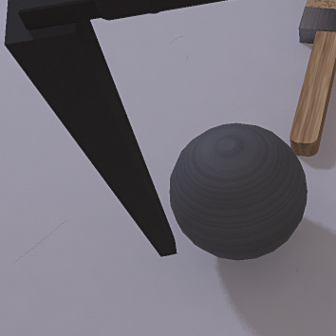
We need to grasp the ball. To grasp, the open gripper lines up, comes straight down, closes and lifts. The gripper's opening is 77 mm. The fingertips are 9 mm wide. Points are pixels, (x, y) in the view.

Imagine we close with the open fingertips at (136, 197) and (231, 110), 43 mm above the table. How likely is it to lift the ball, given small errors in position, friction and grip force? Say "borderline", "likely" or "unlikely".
unlikely
